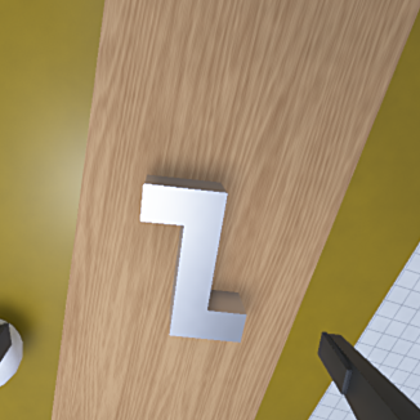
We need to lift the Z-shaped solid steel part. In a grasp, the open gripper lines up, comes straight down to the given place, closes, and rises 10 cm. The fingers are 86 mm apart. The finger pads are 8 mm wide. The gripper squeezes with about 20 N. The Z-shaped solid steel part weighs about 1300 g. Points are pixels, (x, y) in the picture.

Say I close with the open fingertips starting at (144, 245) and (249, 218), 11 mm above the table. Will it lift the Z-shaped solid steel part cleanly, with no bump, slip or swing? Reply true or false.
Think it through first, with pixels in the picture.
Way in: clear.
The fingers overlap it by 23 mm from their tips.
Width at the pads: 31 mm
Once gripped, the pads press on it about 20° from head-on.
Weight: about 1300 g
Center of mass: (194, 260), 22 mm horizontally from the middle of where it's gripped
That's more twist than the pads can resist.
Answer: false
